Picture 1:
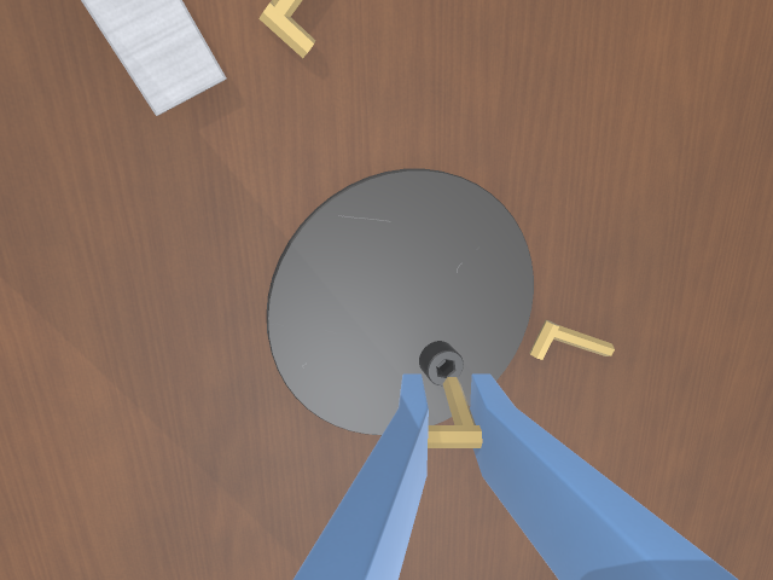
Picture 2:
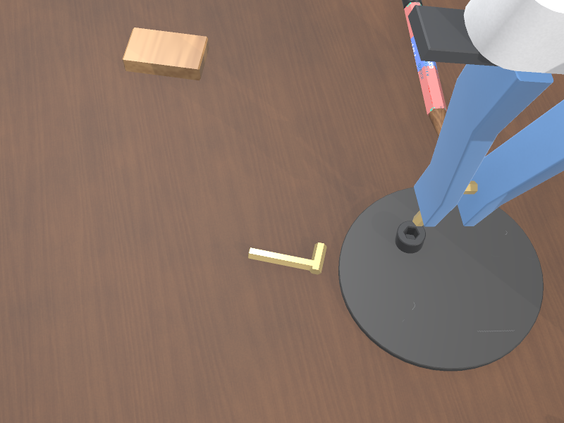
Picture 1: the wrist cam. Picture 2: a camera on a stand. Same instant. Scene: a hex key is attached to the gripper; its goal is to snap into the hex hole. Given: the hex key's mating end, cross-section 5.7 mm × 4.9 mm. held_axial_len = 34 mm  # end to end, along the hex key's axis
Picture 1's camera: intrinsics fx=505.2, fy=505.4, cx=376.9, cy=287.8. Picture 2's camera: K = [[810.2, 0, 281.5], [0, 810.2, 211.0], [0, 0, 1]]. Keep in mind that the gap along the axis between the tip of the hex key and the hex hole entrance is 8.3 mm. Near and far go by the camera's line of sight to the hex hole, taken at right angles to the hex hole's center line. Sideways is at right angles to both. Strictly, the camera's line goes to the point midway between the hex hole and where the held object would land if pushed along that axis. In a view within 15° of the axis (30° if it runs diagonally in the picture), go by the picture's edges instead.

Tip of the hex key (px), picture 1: (451, 383)
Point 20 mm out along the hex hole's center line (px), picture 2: (418, 210)
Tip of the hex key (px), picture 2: (417, 221)
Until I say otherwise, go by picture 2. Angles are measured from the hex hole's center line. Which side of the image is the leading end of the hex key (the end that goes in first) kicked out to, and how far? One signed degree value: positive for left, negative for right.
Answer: 17°
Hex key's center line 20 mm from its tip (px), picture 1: (461, 414)
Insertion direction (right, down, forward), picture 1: [-0.29, -0.31, 0.90]
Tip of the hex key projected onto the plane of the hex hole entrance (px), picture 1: (440, 371)
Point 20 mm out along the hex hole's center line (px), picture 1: (474, 399)
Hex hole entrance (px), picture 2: (411, 232)
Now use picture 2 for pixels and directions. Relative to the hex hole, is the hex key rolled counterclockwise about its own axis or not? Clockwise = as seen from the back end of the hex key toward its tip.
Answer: Yes
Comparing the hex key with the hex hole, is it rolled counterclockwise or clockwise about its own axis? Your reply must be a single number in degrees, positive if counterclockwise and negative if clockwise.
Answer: +19
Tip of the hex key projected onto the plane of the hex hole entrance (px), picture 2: (414, 230)
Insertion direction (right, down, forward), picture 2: [0.00, 0.51, 0.86]
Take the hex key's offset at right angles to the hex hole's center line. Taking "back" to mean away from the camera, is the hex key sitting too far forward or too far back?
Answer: too far back
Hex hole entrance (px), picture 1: (446, 368)
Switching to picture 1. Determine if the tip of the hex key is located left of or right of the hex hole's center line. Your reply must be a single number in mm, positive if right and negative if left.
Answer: -1.9
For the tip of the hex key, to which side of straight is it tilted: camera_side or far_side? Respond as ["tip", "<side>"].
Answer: ["tip", "far_side"]
